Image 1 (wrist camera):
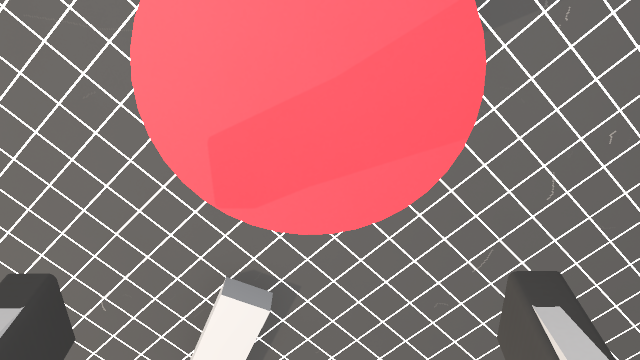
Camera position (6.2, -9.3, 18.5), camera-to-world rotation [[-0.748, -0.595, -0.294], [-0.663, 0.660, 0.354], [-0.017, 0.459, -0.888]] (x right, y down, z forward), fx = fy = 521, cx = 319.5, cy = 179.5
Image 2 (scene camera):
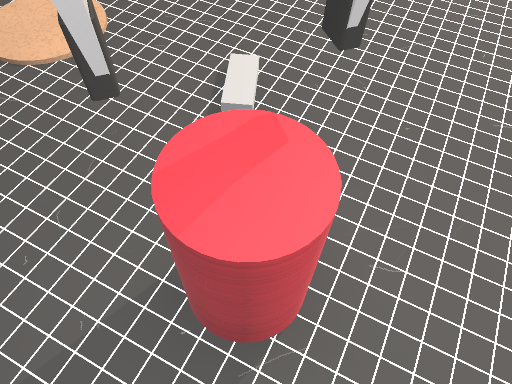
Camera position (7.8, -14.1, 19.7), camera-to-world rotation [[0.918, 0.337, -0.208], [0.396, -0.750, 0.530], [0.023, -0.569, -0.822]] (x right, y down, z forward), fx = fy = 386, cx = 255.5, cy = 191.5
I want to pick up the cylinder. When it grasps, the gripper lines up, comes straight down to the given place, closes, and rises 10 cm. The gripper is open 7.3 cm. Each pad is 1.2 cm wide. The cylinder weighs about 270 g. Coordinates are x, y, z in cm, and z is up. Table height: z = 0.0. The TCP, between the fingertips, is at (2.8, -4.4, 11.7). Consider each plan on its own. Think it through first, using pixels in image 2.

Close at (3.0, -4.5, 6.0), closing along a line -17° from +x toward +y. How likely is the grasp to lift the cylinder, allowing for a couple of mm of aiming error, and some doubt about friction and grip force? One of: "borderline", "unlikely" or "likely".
Open fingertips: (179, 130) and (302, 214)
Their height above the table: 6.0 cm
Way in: a finger hits the cylinder at (338, 169).
Answer: unlikely

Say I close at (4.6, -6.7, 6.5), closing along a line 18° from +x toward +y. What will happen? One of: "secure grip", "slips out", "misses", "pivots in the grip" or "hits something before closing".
Open fingertips: (159, 205) and (340, 220)
Their height above the table: 6.5 cm
Way in: clear.
The fingers overlap it by 2.8 cm from their tips.
Width at the pads: 6.2 cm
Once gripped, the pads press on it head-on.
Weight: about 270 g
Center of mass: (246, 240), 0.3 cm horizontally from the middle of where it's gripped
The pads can hold that.
Answer: secure grip
